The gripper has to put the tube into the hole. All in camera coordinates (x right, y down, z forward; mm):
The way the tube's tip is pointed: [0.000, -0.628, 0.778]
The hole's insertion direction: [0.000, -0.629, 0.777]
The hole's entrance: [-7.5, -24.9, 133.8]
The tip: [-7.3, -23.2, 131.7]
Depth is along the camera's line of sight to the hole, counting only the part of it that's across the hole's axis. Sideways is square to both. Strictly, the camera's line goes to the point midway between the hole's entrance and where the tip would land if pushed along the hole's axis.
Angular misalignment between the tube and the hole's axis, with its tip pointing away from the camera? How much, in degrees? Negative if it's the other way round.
0
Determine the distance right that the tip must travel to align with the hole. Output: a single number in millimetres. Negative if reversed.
0
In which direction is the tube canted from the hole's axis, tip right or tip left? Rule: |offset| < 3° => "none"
none
